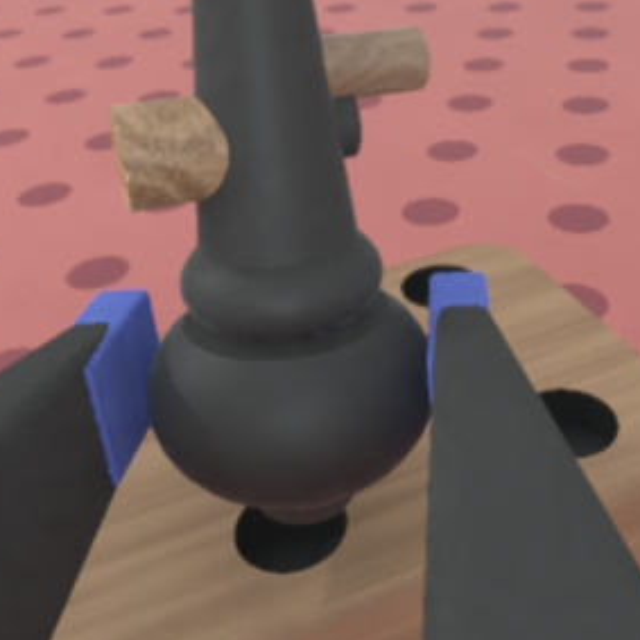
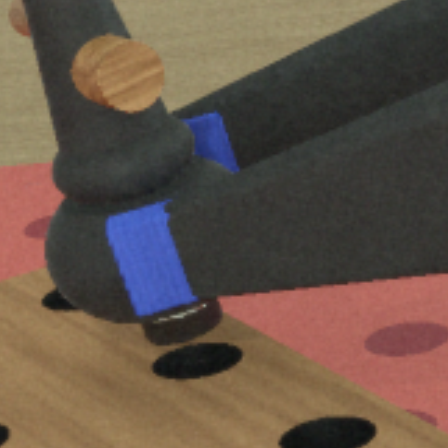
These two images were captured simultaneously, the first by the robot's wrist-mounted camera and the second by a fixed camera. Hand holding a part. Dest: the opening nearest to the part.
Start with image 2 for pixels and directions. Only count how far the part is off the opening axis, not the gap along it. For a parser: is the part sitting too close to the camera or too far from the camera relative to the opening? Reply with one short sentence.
It is too far from the camera.

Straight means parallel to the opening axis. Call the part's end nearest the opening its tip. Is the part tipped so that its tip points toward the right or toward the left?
Its tip points toward the right.

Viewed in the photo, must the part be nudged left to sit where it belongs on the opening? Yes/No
No
